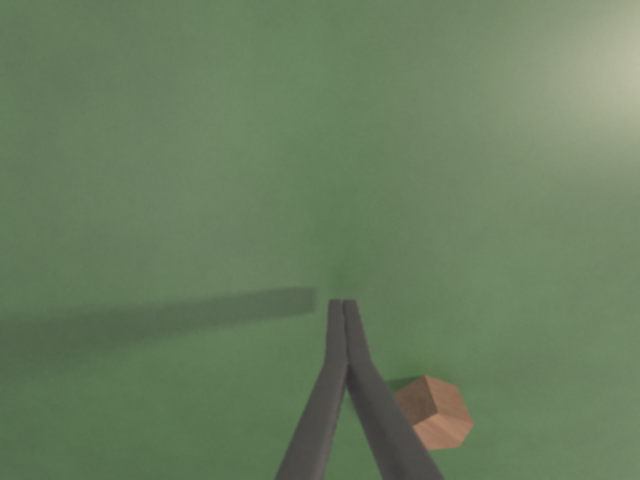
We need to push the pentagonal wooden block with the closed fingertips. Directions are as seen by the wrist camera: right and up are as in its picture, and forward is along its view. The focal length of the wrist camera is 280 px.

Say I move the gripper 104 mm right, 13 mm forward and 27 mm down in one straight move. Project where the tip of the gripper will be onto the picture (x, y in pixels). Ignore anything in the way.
(564, 364)

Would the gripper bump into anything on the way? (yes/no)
no

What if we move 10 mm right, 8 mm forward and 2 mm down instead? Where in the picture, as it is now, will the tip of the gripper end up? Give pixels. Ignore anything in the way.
(363, 313)

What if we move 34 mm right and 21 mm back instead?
(446, 329)

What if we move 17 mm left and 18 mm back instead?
(297, 326)

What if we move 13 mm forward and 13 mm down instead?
(339, 333)

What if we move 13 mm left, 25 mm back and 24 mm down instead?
(309, 405)
